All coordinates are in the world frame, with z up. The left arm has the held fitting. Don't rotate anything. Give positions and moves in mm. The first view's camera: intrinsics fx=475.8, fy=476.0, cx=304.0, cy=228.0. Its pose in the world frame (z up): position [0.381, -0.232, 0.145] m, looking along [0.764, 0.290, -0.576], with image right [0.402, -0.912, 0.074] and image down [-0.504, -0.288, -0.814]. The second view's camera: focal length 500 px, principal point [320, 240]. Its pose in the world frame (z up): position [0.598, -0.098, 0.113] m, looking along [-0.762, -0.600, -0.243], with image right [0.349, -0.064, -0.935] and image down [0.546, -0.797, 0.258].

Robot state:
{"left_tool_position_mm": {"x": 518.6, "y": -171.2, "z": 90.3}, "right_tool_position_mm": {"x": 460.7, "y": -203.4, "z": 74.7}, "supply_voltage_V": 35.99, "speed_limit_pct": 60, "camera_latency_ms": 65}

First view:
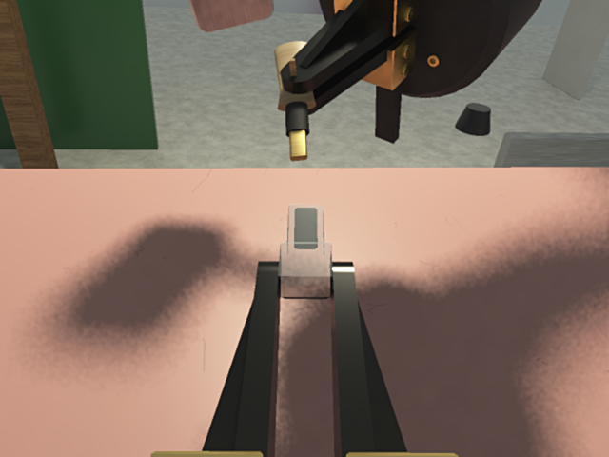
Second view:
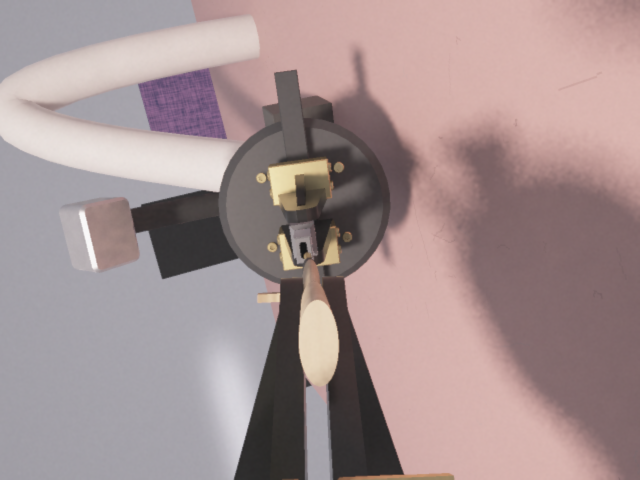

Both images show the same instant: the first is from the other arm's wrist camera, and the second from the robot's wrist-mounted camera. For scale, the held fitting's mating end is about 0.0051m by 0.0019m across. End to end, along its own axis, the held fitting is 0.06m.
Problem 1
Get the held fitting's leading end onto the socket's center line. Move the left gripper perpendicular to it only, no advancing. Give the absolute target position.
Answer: {"x": 519.0, "y": -173.2, "z": 91.9}
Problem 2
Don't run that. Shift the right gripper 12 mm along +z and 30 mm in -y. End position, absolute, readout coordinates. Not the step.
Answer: {"x": 460.7, "y": -233.4, "z": 86.7}
